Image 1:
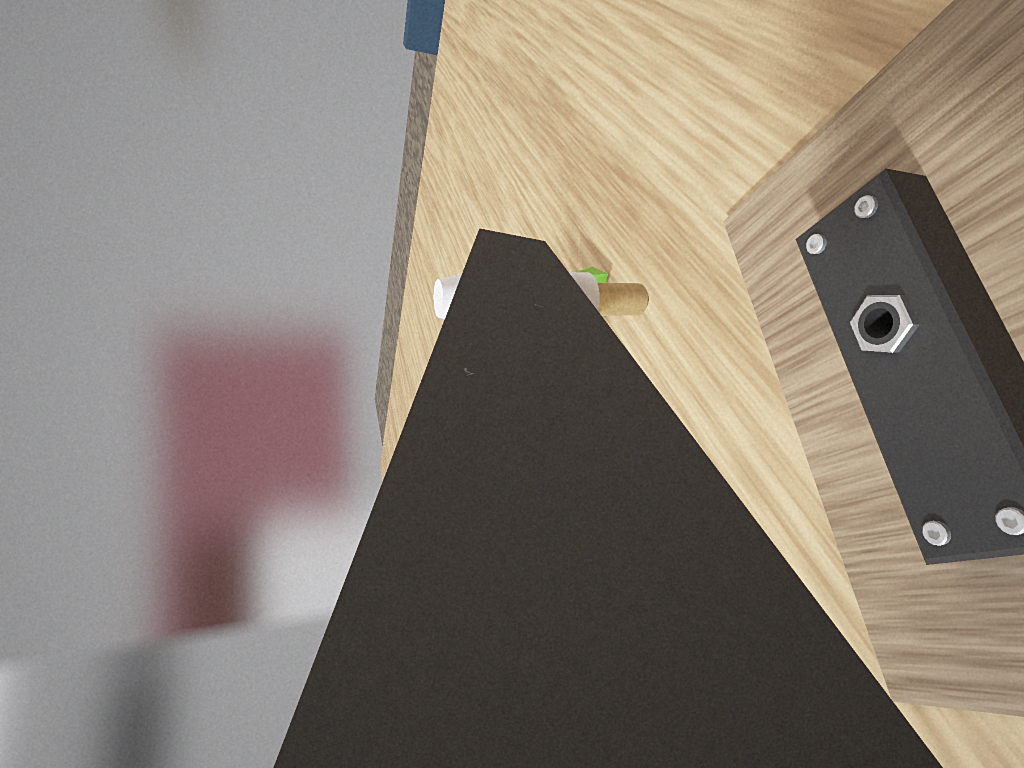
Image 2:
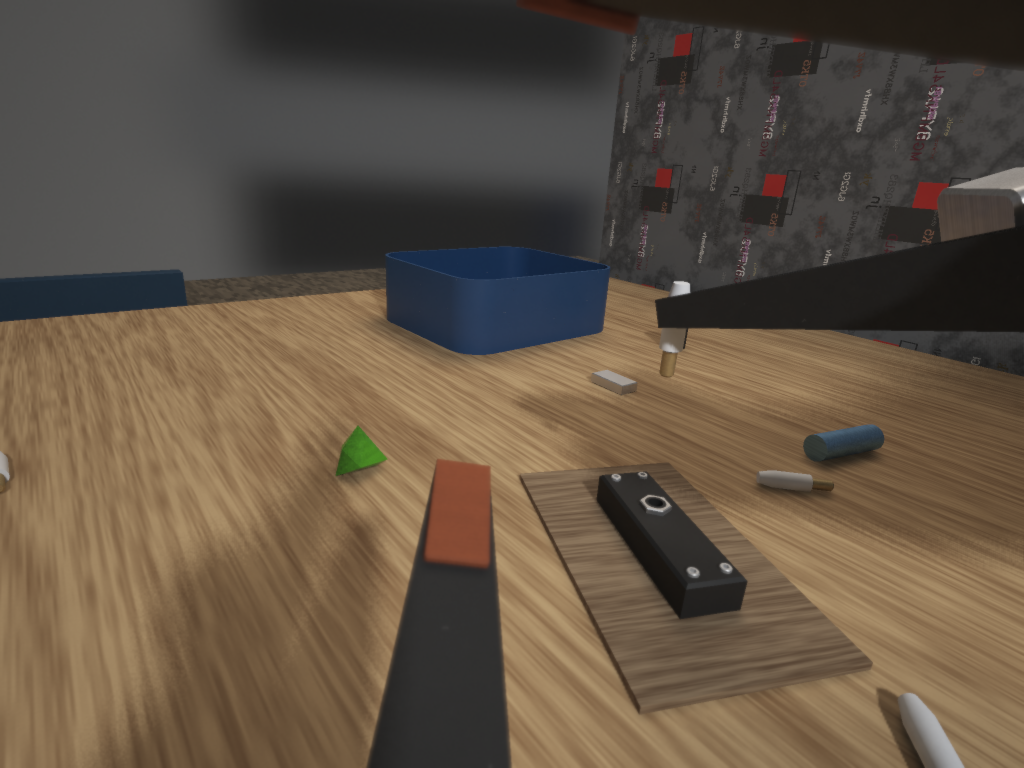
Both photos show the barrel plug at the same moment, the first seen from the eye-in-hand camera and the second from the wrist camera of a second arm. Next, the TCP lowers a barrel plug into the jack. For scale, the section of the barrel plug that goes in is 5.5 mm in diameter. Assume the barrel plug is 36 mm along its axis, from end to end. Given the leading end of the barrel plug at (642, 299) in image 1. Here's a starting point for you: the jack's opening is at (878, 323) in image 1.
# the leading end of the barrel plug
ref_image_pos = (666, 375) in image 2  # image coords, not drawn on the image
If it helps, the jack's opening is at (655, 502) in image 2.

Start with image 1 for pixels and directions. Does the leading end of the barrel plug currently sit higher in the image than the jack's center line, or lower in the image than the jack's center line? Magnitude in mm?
higher, 3 mm
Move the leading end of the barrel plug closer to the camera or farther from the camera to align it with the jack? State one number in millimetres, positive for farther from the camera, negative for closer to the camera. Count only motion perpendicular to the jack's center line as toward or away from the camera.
-4
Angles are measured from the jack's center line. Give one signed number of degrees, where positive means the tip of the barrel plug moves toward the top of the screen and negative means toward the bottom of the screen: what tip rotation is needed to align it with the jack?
-2
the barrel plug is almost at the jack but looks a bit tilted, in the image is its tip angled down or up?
its tip is angled up.
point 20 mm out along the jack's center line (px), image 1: (805, 321)
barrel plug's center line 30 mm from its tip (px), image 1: (476, 298)
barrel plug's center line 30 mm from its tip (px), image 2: (679, 299)
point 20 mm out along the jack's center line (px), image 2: (663, 459)
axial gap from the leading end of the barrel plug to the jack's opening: 54 mm
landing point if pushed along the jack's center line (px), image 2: (646, 497)
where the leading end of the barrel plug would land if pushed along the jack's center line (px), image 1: (861, 309)
